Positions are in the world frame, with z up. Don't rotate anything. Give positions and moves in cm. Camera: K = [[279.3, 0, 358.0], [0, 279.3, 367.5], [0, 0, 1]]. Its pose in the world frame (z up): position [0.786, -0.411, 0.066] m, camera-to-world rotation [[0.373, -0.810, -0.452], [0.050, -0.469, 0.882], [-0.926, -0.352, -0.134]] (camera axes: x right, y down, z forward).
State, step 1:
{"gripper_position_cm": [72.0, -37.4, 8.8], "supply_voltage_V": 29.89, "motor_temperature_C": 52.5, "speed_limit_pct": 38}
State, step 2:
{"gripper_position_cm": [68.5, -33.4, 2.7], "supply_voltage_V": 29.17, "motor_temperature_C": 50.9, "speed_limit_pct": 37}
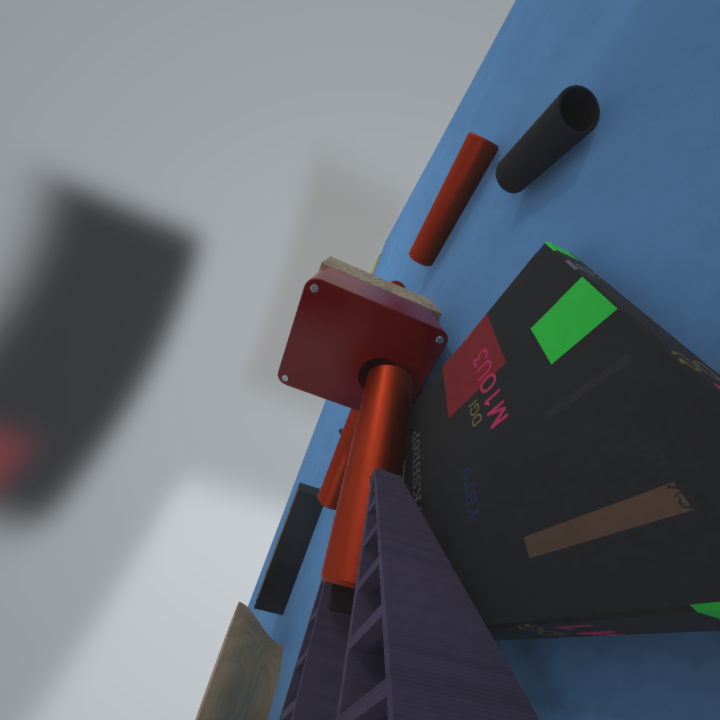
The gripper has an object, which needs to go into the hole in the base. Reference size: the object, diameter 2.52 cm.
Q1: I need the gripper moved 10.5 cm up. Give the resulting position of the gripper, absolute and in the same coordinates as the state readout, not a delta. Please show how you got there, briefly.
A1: Now at [68.5, -33.4, 2.7]
Move by [0.0, 0.0, 10.5]
x: 68.5 + 0.0 = 68.5
y: -33.4 + 0.0 = -33.4
z: 2.7 + 10.5 = 13.2
Answer: [68.5, -33.4, 13.2]

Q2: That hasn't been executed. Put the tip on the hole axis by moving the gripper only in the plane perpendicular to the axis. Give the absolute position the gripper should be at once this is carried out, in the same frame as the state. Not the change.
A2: [67.9, -33.4, 3.0]
